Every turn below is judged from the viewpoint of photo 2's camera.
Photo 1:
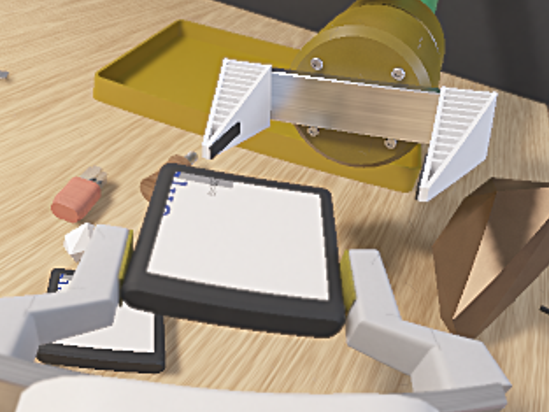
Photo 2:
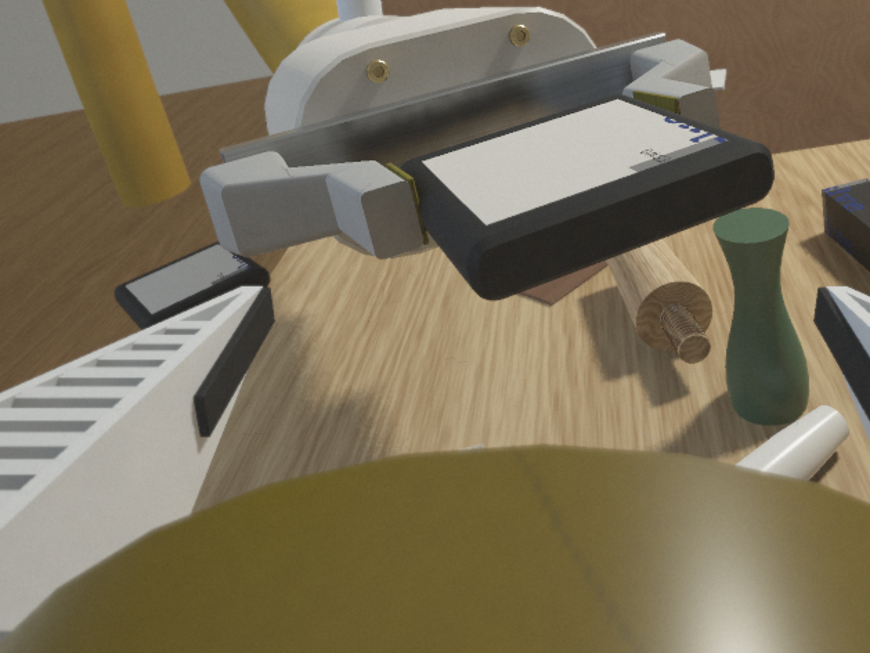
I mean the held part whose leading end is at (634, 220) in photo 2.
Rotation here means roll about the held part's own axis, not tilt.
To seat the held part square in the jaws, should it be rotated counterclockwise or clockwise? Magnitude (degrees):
clockwise, 2 degrees
